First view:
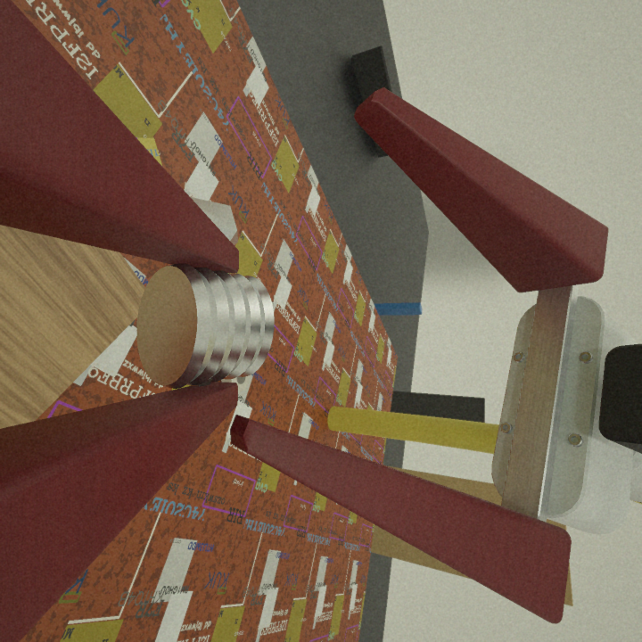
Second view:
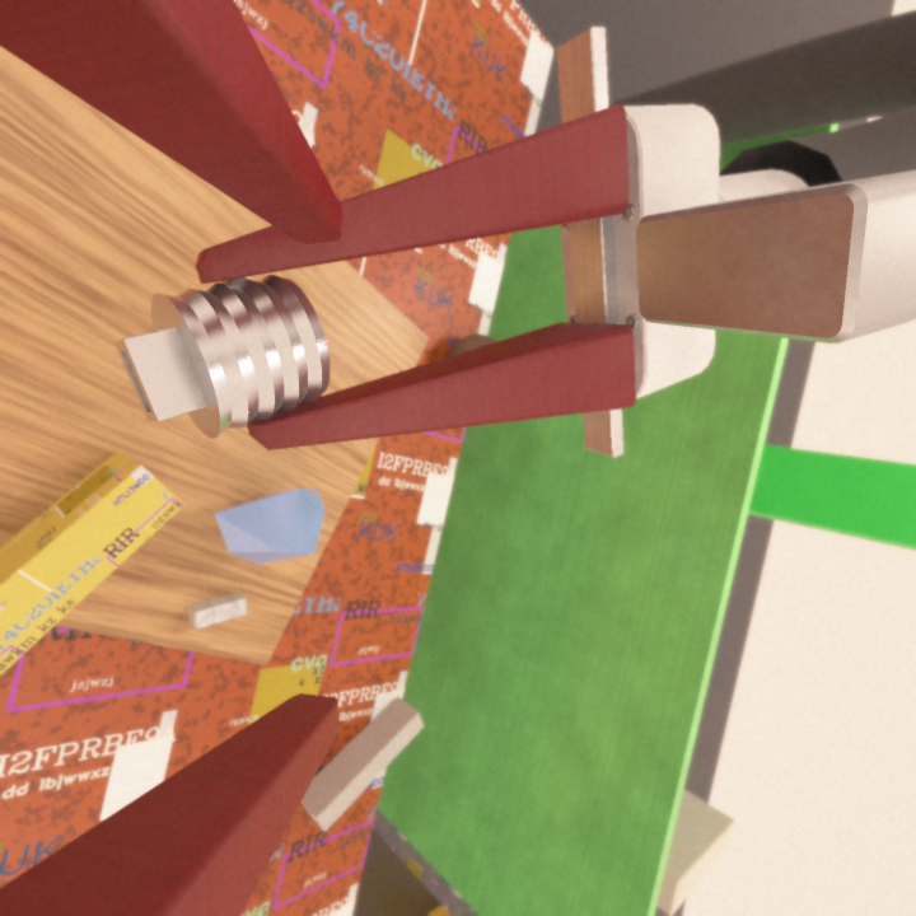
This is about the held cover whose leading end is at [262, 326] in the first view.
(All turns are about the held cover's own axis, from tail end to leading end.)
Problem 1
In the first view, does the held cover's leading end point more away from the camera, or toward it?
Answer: Away

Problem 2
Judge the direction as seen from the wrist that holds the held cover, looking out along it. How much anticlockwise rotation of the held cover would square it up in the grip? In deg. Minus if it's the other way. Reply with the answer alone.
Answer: 6.8

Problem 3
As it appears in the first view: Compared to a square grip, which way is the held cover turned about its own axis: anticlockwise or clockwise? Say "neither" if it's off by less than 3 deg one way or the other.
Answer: Clockwise

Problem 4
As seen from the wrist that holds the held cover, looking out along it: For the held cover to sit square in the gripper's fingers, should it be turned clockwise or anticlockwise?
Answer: Anticlockwise

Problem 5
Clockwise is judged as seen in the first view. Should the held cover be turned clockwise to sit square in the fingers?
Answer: No
